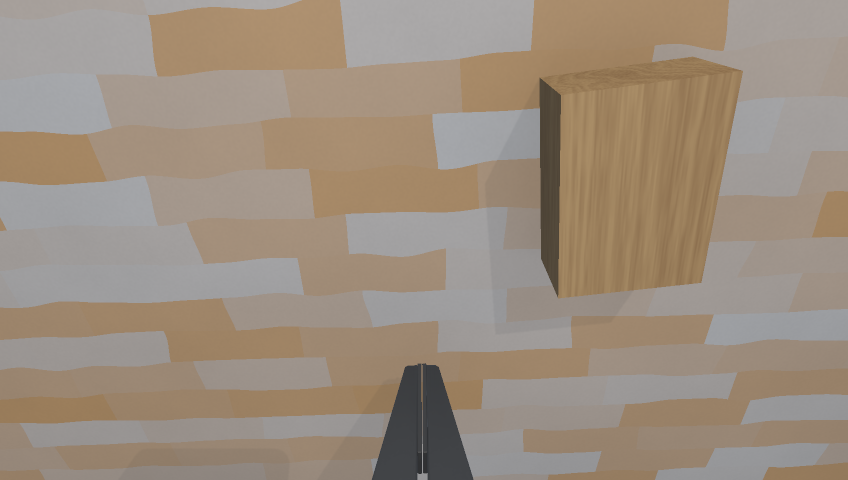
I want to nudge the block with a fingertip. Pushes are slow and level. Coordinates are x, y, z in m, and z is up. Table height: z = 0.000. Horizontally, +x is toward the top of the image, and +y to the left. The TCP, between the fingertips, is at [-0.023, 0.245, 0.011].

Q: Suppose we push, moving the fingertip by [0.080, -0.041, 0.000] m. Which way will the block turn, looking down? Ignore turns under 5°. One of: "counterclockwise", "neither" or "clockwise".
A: clockwise

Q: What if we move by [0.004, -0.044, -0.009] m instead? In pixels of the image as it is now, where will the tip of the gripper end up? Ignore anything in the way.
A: [569, 341]

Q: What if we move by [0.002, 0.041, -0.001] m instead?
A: [276, 367]
